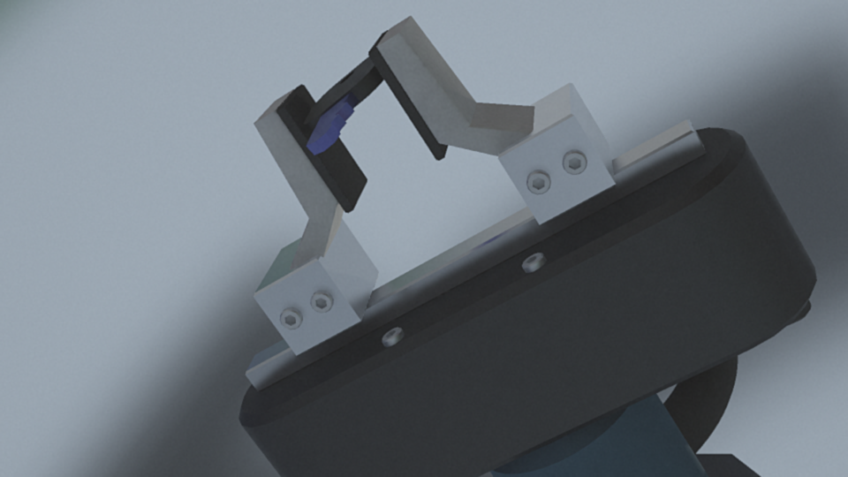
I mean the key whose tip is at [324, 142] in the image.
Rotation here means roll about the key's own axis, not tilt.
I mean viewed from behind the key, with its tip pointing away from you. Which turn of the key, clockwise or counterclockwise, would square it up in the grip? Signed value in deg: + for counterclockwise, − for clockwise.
+7.6

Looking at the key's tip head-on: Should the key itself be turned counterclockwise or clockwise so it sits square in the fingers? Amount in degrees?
Clockwise, 7.6°
